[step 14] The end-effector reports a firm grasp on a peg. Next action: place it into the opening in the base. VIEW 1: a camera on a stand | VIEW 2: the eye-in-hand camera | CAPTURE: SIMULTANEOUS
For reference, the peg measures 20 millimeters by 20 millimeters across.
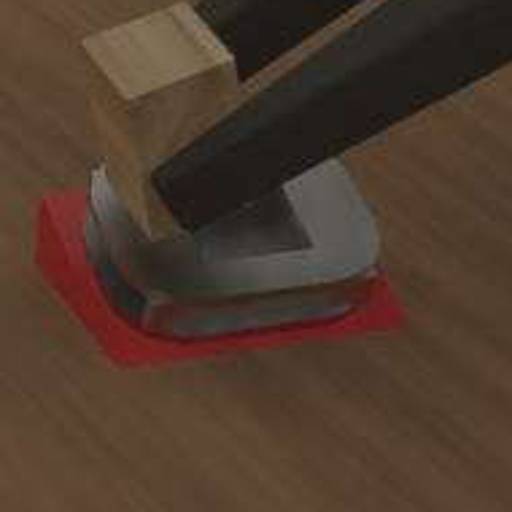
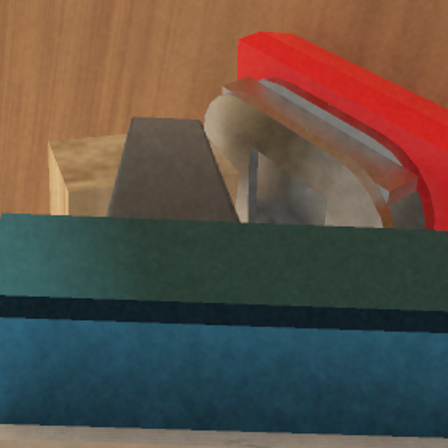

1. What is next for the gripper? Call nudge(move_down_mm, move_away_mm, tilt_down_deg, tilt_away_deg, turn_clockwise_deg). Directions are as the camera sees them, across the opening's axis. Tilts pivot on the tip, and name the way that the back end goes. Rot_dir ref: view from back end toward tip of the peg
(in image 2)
nudge(9.5, -8.1, 17, -5, 5)
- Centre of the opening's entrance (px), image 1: (239, 214)
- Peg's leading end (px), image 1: (180, 190)
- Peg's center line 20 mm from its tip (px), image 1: (165, 99)
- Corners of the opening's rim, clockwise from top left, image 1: (165, 181), (272, 168), (315, 248), (205, 262)
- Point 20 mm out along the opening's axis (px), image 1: (260, 130)
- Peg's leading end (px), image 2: (213, 194)
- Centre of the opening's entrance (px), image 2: (283, 215)
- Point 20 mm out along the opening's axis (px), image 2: (197, 258)
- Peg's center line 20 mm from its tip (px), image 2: (115, 206)
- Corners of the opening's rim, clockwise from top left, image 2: (249, 145), (327, 199), (317, 286), (247, 228)
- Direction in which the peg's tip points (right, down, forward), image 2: [0.95, -0.11, 0.29]
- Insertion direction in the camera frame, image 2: [0.84, -0.37, 0.40]
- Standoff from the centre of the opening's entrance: 7.2 mm
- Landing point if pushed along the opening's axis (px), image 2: (242, 181)
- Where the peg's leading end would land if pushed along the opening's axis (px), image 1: (173, 220)
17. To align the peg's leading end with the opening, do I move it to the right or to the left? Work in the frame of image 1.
Right
